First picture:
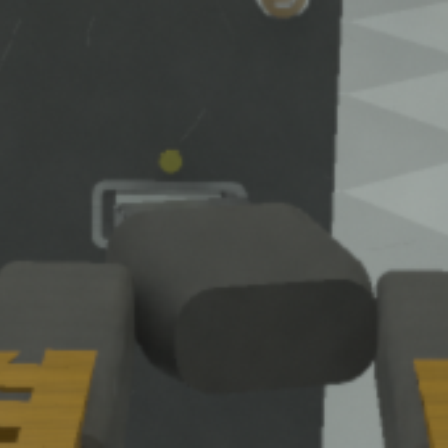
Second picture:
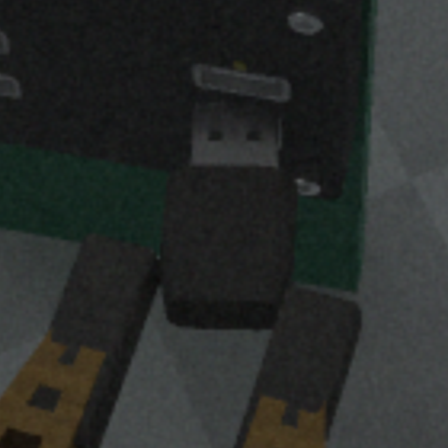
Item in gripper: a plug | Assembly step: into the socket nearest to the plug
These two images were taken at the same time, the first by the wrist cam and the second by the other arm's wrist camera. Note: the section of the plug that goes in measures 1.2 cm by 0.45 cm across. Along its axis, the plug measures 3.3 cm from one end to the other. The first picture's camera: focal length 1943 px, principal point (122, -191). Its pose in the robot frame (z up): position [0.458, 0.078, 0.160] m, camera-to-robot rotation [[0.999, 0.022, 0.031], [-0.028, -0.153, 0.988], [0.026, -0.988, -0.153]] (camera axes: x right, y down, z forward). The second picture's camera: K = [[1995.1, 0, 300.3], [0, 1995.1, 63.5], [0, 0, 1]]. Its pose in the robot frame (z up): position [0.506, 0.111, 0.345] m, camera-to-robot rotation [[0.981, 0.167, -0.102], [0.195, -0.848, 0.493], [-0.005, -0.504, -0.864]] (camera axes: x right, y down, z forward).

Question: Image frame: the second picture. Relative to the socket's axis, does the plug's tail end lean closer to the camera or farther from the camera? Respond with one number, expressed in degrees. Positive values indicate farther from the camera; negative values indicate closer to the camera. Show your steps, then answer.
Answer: If it were straight, the plug would be seen about 62° from end-on
It's seen about 54° from end-on
Its tail end leans 62 - 54 = 8° closer to the camera, so its tip points farther from the camera
Answer: -8
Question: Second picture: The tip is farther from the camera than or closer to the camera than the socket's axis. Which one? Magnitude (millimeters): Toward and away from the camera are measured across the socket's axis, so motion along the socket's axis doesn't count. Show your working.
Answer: The second picture: tip at (238, 111), socket at (241, 82)
The first picture: tip at (180, 224), socket at (168, 215)
Let g be the gap along the axis, d the offset away from the second picture's camera, and s the offset to the right in the second picture
s ≈ 0.5 mm
In the second picture it looks 4.1 mm out along the axis: 0.88 g + 0.48 d = 4.1
In the first picture it looks 0.9 mm out along the axis: 0.36 g + 0.89 d + 0.29 s = 0.9
Solving: g = 5.4 mm, d = -1.3 mm
Answer: 1.3 mm closer
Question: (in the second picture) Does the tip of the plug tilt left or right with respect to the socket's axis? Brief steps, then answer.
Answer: Tip at (238, 111)
30 mm back along its center line: (224, 295)
If it were straight, that would be at (190, 304)
The difference has a component of 30.1 px right
At about 7.52 px/mm, that's 30.1 / 7.52 = 4.0 mm
Its tail end leans asin(4.0 / 30) = 8° that way, so its tip points left
Answer: left
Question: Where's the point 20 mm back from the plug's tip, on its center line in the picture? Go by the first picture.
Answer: (234, 286)
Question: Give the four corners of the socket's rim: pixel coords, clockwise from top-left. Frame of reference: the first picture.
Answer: (102, 189), (237, 191), (235, 241), (100, 239)
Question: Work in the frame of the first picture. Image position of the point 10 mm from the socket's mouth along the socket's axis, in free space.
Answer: (174, 257)
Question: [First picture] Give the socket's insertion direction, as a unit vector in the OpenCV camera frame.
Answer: [-0.03, -0.15, 0.99]
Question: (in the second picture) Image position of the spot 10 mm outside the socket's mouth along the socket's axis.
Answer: (226, 143)
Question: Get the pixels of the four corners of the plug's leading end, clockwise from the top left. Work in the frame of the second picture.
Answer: (194, 101), (280, 103), (280, 121), (196, 120)
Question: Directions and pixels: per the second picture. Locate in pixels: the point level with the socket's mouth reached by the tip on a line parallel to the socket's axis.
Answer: (246, 79)
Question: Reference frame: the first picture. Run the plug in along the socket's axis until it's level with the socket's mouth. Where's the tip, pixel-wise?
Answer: (177, 203)
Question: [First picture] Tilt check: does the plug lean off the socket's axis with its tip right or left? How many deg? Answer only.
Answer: 10 deg left
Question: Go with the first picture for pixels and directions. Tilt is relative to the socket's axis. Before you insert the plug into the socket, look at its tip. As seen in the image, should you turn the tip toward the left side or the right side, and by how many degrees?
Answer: The right side, 10 degrees
